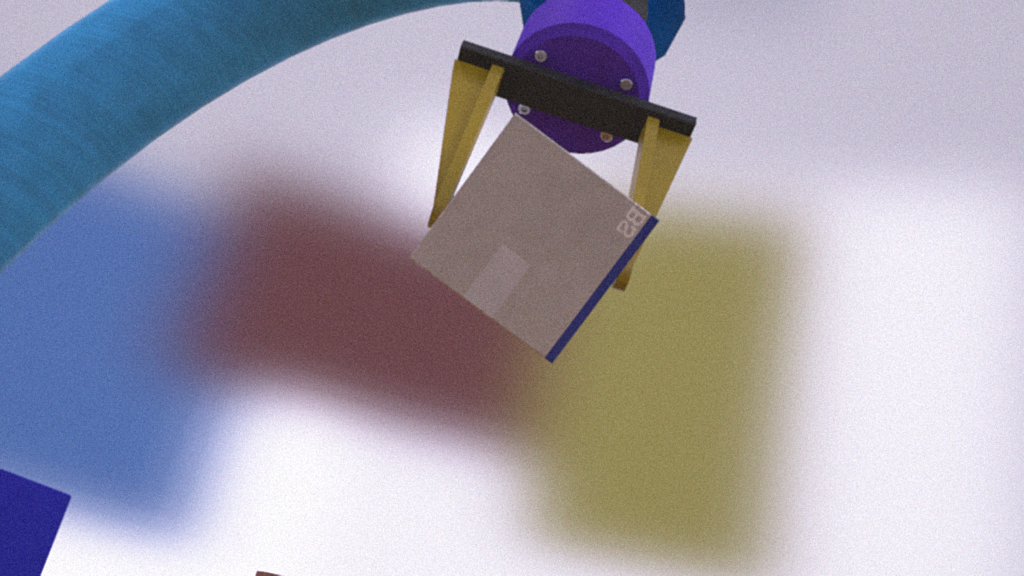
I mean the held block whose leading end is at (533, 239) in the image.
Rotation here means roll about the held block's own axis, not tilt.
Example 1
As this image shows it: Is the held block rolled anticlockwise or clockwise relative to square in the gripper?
Clockwise
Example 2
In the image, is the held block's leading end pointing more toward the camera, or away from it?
Toward
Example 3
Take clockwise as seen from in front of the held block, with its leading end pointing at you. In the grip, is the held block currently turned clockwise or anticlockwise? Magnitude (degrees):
Clockwise, 18°
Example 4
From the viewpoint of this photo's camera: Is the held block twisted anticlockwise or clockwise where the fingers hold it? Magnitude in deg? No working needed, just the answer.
Clockwise, 18°
